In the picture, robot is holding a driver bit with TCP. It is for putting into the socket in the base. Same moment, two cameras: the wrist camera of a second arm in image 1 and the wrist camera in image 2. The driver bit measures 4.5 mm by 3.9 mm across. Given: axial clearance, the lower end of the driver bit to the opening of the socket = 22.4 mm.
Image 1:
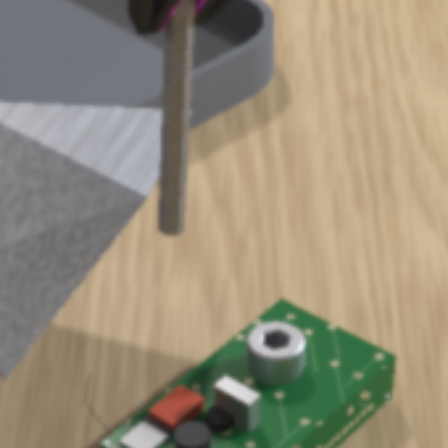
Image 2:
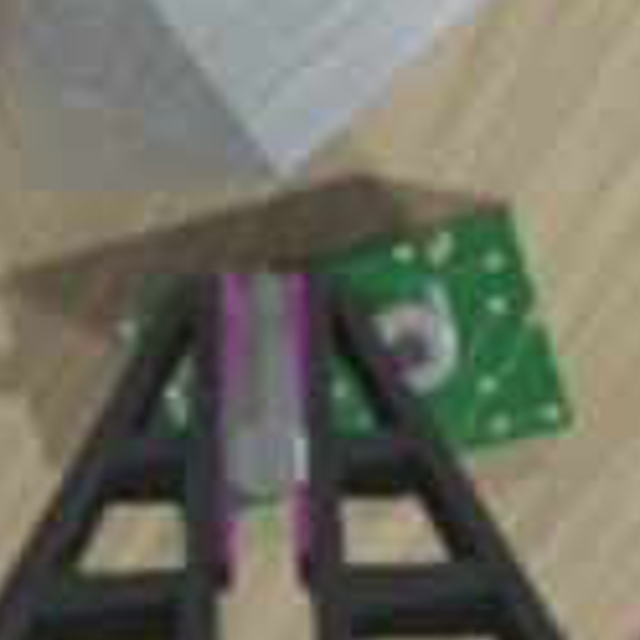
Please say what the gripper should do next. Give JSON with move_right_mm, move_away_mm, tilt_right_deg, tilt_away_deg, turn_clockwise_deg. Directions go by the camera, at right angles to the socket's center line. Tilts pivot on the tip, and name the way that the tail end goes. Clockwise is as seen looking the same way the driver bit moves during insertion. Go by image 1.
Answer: {"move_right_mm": 17.9, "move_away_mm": -2.7, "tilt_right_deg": -4, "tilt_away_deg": -11, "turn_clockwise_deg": -16}
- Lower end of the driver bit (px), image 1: [170, 231]
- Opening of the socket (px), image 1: [275, 339]
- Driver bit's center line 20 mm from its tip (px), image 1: [175, 119]
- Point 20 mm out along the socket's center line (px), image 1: [276, 250]
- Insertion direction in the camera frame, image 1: [0.05, 0.71, 0.70]
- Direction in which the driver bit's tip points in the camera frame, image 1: [-0.03, 0.83, 0.56]
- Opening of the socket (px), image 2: [407, 351]
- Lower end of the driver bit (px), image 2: [261, 291]
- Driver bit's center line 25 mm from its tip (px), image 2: [261, 324]
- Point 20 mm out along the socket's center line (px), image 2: [396, 404]
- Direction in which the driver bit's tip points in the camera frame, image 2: [-0.04, 0.08, 1.00]
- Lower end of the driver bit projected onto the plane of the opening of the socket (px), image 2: [292, 248]
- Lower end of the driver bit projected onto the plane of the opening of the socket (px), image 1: [176, 331]
